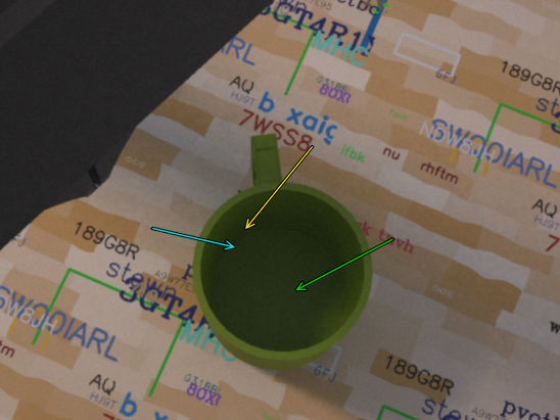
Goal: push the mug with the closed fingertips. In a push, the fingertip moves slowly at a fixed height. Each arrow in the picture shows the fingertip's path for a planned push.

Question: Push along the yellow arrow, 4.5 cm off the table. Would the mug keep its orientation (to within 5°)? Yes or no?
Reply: No

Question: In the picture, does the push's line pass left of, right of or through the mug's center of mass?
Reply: Left of it

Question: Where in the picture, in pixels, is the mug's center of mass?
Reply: [277, 273]
